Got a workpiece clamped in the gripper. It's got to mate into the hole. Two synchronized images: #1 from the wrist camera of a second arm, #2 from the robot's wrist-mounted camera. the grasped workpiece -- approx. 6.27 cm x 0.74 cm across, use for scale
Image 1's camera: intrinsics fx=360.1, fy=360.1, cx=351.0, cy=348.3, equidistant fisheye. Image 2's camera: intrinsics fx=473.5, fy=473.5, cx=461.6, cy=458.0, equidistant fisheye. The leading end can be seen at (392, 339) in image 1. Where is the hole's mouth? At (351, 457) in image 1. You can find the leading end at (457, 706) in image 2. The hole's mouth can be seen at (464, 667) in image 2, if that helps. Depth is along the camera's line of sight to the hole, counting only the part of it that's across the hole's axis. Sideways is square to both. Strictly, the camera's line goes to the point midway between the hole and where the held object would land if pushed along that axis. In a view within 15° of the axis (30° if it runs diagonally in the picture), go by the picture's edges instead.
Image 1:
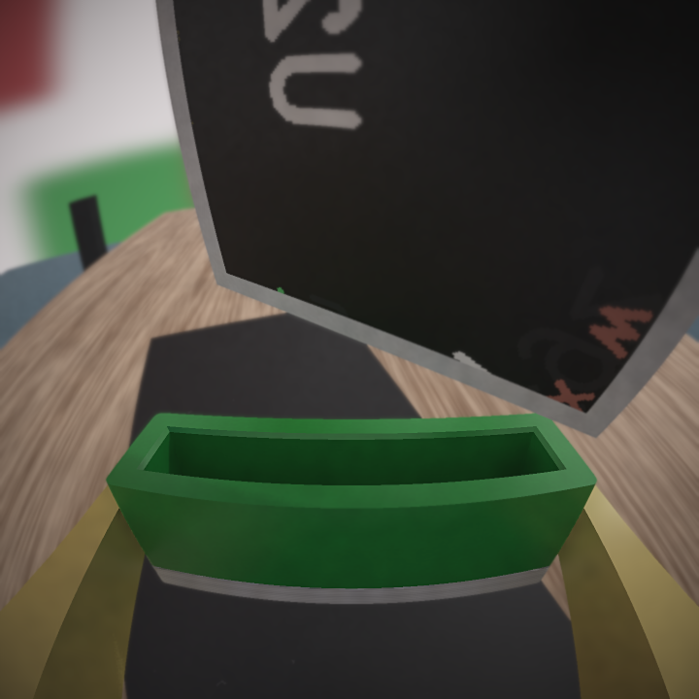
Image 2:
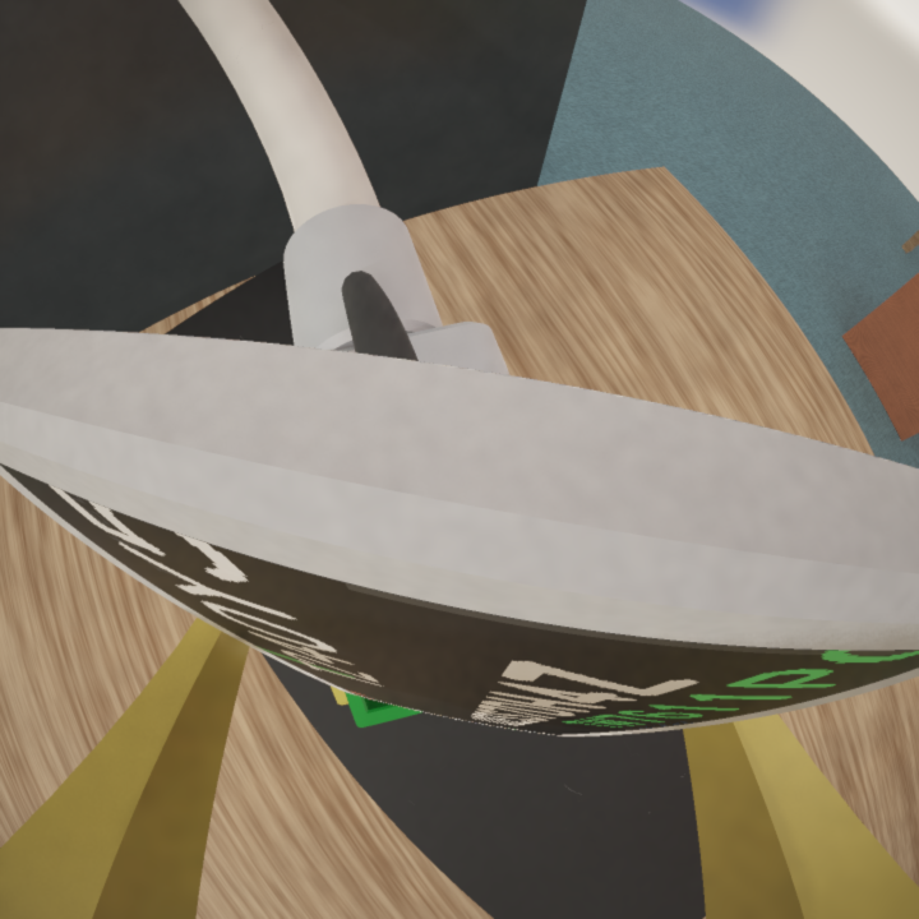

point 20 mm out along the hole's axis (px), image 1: (351, 333)
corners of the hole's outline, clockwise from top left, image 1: (168, 428), (534, 428), (561, 466), (141, 466)
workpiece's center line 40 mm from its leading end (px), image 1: (415, 22)
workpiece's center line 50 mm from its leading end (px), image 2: (458, 690)
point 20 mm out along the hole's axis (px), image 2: (474, 688)
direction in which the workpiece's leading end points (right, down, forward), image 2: [-0.01, 0.55, 0.84]
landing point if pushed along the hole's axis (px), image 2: (450, 687)
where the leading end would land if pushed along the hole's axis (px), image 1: (387, 438)
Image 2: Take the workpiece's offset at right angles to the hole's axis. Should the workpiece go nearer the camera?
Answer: Yes
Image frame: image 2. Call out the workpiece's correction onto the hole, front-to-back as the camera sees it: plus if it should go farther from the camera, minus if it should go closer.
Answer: -4.4 mm
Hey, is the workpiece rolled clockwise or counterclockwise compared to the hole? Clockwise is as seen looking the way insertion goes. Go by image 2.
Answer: clockwise
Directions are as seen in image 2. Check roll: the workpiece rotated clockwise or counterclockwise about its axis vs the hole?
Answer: clockwise
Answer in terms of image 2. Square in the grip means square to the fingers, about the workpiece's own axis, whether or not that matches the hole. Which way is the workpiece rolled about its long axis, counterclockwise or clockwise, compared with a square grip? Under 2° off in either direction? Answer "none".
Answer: clockwise
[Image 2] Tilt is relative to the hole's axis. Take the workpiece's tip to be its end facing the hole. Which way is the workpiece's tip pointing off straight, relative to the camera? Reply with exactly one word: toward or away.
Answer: away
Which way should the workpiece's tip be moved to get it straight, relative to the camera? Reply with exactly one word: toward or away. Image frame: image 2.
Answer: toward
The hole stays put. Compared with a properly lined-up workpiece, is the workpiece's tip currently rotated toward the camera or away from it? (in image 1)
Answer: The tip is rotated 26° away from the camera.
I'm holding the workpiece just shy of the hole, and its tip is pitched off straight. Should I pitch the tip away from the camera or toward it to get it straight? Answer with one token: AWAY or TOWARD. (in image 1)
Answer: TOWARD
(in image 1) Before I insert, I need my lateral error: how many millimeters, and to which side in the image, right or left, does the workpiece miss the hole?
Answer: 5.5 mm, right
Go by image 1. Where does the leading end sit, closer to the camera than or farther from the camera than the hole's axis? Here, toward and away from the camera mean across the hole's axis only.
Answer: farther
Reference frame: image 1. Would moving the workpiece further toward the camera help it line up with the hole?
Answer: Yes
